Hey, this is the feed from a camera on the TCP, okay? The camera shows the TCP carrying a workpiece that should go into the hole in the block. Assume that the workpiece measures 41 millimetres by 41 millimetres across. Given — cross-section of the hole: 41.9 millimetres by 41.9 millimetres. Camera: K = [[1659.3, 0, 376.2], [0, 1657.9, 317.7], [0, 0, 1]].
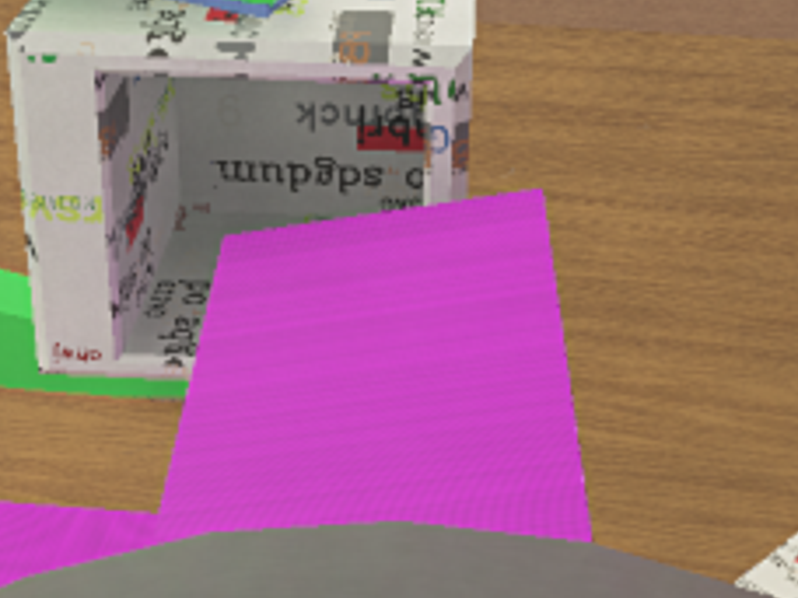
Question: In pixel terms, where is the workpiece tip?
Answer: (408, 349)
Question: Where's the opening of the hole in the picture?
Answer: (266, 229)
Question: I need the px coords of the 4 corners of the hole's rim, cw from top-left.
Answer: (101, 76), (426, 87), (418, 370), (121, 357)
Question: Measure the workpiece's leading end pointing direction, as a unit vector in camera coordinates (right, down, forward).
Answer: [0.03, -0.50, 0.87]
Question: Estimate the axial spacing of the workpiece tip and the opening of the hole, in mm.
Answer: 8.7
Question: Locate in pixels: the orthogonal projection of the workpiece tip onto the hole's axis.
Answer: (258, 258)
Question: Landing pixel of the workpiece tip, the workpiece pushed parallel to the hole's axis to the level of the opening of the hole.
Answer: (411, 318)
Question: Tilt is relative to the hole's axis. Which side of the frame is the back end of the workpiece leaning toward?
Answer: Right
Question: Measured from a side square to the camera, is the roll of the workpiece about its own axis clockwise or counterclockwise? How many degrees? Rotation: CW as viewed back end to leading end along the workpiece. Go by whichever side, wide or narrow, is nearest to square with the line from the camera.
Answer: 11 deg counterclockwise
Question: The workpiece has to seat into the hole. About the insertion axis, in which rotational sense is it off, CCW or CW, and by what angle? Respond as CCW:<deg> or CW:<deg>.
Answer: CCW:11
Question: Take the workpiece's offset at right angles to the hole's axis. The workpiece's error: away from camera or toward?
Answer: Away from the camera.
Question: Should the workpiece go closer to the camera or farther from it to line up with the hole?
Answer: Closer
